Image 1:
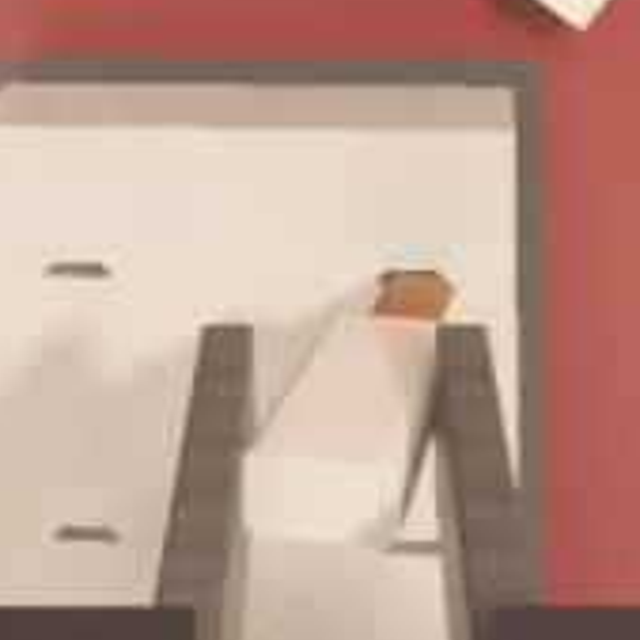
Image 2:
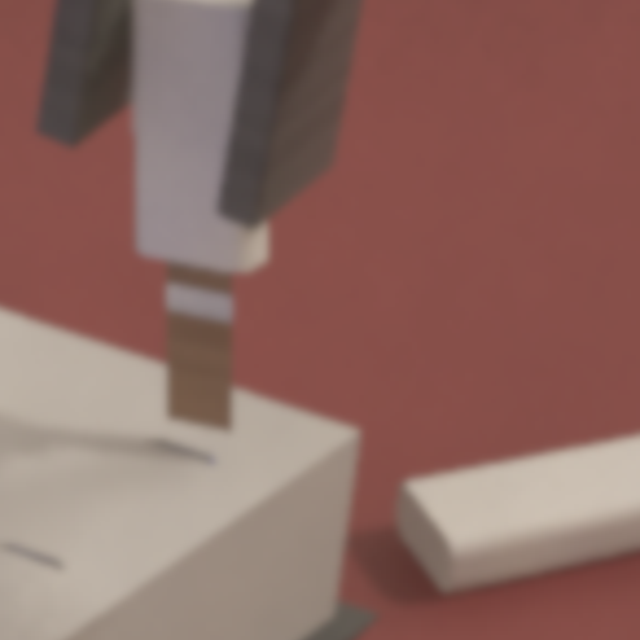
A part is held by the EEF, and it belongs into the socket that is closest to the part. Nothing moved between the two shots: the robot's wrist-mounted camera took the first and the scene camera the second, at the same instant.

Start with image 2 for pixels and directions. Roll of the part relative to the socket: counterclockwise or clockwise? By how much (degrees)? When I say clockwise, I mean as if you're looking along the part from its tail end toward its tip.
Clockwise, 1°
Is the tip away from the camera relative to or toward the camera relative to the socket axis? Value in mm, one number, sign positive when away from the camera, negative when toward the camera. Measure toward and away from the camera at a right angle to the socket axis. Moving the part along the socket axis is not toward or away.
0.2
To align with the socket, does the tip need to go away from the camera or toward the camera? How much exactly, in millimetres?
Toward, 0.2 mm
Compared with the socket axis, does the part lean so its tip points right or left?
Right
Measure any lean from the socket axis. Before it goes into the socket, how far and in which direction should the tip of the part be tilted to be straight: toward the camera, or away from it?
2° away from the camera
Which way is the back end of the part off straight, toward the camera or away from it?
Away from the camera, by 2°.
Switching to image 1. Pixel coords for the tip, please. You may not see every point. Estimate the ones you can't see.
(421,279)
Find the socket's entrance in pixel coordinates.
(411,277)
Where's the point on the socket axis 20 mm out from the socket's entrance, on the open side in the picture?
(395,381)
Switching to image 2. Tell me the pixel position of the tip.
(201,423)
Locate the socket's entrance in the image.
(182,449)
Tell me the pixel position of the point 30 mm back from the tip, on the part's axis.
(202,46)
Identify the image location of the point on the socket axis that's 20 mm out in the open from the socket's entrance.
(215,206)
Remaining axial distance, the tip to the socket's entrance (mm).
2.2 mm
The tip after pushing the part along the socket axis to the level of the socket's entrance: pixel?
(198,450)
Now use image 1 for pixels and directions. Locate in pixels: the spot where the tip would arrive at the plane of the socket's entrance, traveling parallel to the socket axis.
(422,269)
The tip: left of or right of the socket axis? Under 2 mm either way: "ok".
ok
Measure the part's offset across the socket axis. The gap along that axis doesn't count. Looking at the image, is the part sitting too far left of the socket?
No
